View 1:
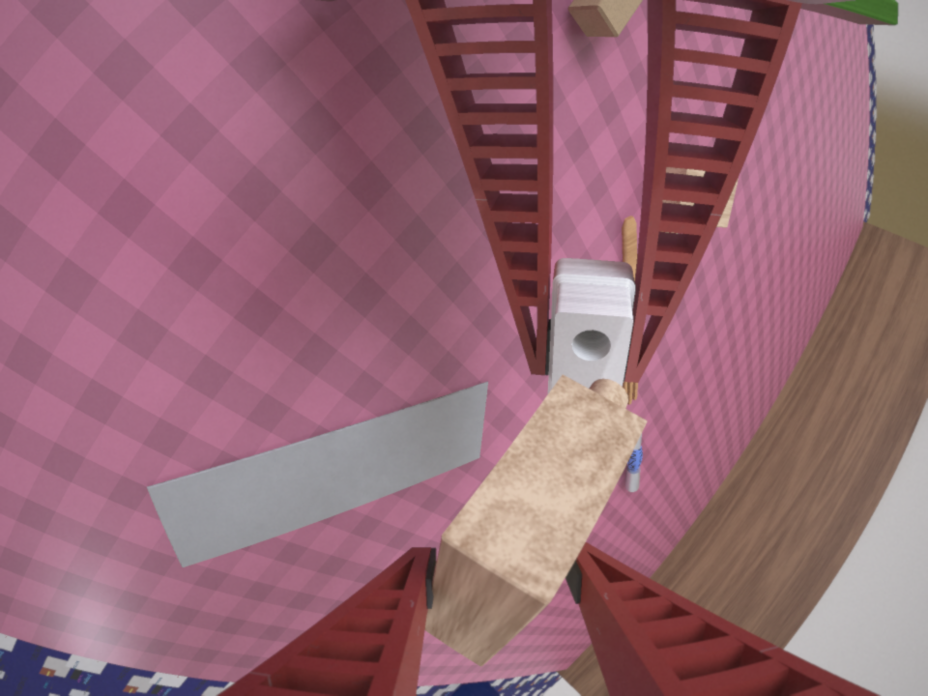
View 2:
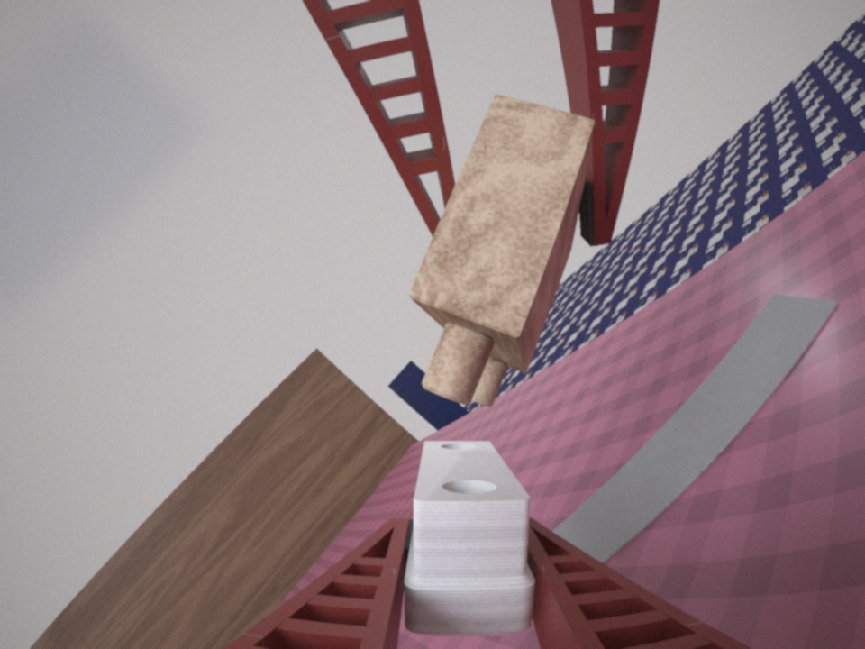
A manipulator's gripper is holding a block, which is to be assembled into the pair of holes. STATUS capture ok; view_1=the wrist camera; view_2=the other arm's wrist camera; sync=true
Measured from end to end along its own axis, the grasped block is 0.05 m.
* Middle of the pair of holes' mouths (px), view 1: [583, 408]
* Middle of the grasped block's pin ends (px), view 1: [581, 447]
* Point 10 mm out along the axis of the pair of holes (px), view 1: [582, 437]
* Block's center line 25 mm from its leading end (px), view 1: [532, 526]
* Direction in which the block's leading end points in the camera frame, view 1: [0.55, -0.56, 0.62]
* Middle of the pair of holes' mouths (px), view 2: [462, 462]
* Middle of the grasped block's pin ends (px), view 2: [463, 399]
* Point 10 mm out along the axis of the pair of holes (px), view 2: [463, 415]
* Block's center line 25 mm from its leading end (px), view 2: [507, 289]
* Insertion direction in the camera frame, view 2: [-0.01, 1.00, -0.10]
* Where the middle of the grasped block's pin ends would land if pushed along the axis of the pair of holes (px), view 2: [462, 462]
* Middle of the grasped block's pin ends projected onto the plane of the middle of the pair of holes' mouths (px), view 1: [583, 407]
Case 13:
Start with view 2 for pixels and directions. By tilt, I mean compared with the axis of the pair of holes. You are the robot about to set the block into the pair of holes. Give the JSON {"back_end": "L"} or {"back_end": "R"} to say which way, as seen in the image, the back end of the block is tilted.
{"back_end": "R"}
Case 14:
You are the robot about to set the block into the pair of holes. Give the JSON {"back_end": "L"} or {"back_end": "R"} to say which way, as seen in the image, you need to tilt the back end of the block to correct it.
{"back_end": "L"}
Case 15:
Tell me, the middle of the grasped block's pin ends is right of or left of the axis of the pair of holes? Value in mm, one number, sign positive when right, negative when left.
0
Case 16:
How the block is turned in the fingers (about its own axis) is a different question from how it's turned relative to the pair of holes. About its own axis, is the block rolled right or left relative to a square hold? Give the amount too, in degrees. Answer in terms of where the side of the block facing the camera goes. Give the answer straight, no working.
9° left
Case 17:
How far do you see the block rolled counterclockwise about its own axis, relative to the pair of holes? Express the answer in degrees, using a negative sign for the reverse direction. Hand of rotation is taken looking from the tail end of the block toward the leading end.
-13
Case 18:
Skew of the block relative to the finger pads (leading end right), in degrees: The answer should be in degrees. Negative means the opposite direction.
-34
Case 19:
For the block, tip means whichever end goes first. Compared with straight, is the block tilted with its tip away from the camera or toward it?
It's tilted with its tip toward the camera.
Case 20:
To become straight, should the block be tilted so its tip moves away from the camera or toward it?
It should be tilted so its tip moves away from the camera.
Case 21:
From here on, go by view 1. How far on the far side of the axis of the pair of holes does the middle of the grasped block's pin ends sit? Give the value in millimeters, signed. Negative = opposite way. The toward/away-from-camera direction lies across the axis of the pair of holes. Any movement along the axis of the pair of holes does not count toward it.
0
